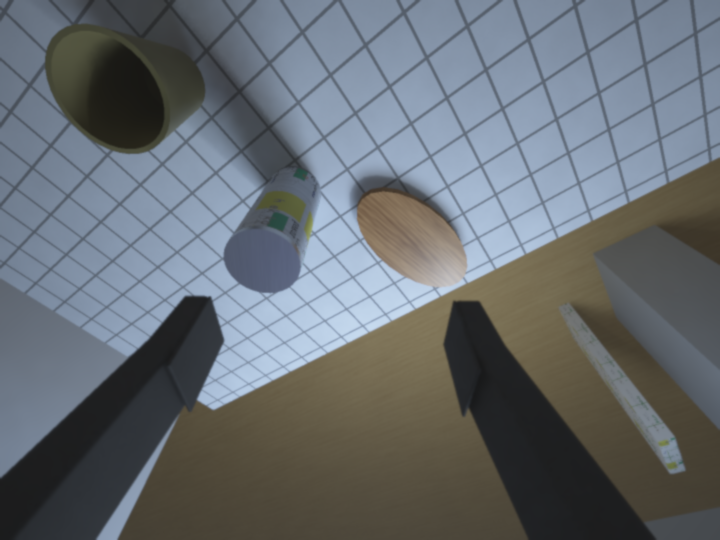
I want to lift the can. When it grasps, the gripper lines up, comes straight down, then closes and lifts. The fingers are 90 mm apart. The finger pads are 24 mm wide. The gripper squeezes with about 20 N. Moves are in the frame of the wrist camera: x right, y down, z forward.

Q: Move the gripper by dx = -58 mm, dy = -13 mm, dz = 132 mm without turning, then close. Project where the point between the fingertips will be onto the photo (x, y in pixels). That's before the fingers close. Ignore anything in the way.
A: [273, 279]

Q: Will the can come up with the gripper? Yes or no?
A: No

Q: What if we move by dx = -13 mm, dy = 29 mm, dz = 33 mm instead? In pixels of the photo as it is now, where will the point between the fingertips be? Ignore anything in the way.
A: [312, 369]

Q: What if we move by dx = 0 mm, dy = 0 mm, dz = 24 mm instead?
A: [337, 313]

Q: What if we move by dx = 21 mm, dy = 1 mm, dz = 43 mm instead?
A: [380, 310]
